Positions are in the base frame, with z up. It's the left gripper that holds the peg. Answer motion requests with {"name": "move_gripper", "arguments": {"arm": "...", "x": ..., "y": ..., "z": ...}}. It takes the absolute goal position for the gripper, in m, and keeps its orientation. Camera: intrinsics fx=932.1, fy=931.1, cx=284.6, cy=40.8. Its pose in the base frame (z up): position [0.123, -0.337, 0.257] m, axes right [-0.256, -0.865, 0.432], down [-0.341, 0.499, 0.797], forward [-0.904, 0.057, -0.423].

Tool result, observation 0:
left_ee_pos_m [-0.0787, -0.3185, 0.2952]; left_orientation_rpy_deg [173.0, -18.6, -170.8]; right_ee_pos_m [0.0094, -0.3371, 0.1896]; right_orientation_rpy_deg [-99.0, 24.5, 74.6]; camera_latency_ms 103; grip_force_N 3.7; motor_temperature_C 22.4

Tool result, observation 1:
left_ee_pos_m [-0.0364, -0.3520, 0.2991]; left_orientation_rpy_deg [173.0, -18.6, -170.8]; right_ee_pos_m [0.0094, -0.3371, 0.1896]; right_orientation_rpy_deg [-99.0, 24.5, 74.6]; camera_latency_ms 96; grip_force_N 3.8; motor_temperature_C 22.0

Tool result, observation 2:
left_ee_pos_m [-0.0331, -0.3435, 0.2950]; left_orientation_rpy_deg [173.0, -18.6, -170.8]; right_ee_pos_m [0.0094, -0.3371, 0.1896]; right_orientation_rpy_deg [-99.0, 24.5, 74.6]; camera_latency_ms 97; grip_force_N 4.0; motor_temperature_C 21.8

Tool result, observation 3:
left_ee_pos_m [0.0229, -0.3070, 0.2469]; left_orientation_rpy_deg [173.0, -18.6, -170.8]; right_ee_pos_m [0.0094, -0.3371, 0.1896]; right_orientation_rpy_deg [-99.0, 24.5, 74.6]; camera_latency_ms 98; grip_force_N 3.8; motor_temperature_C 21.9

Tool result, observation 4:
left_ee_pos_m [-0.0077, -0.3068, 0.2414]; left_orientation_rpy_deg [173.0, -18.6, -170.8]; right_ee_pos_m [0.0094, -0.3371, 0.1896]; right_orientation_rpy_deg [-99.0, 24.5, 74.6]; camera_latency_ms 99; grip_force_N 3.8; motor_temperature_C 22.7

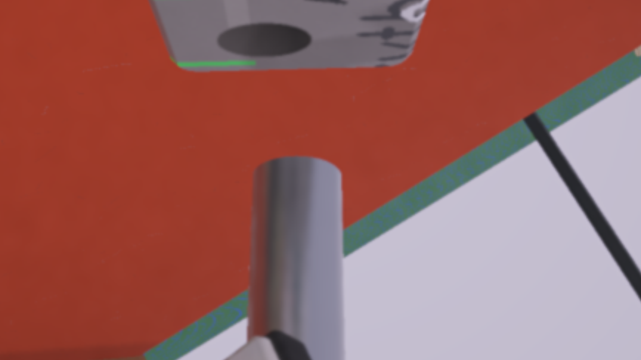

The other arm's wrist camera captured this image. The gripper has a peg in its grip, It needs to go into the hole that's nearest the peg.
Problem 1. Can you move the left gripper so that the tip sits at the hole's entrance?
{"name": "move_gripper", "arguments": {"arm": "left", "x": 0.0009, "y": -0.3130, "z": 0.2225}}

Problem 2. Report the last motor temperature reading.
22.7 C
